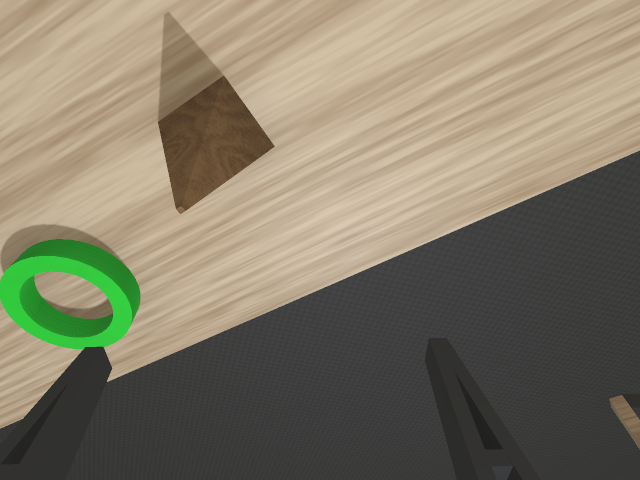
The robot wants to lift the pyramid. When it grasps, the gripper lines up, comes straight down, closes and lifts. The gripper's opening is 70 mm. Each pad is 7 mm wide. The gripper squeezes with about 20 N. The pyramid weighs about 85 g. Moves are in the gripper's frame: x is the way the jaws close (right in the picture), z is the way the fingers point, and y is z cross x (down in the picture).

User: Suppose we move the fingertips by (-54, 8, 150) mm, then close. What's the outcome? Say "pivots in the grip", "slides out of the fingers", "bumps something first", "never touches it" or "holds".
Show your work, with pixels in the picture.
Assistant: Open fingertips: (116, 143) and (252, 141)
Their height above the table: 92 mm
Way in: clear.
Between the pads: nothing. They close 17 mm to the side of it.
Answer: never touches it
